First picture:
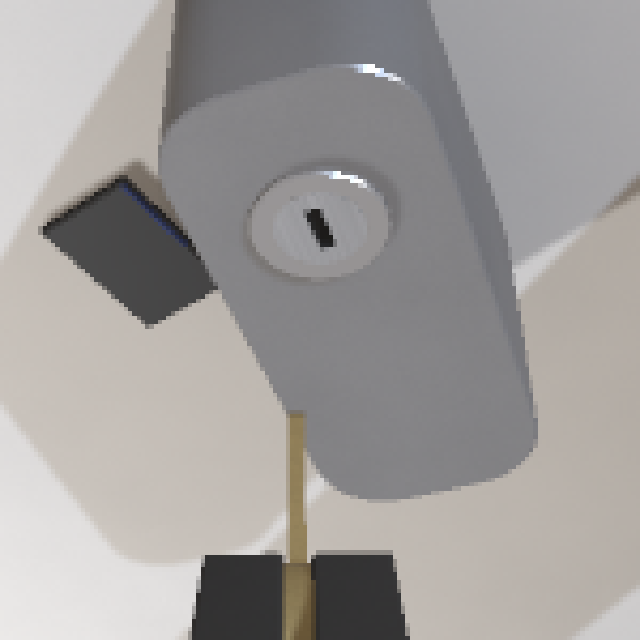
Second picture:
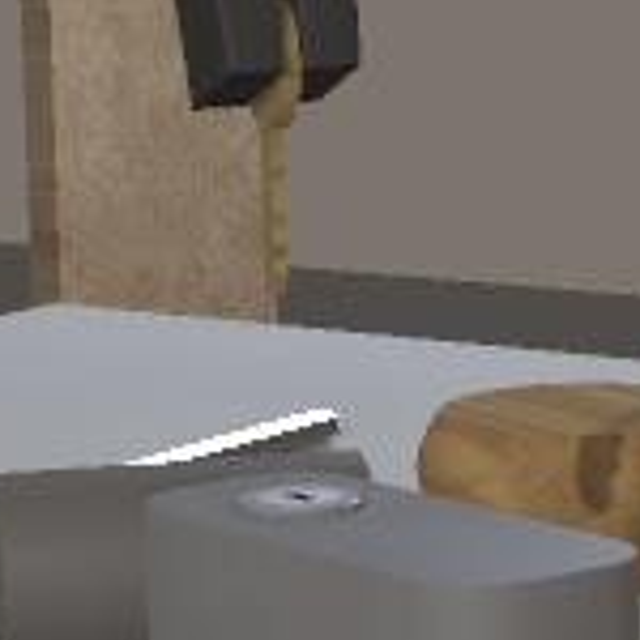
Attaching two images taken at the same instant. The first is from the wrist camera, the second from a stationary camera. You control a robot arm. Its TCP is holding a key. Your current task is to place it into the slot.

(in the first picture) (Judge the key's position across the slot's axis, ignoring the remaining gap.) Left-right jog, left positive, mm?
-3.5 mm
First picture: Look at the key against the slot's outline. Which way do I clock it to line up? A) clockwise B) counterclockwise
B
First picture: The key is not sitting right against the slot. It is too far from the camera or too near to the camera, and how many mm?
Too far from the camera, by 2.5 mm.
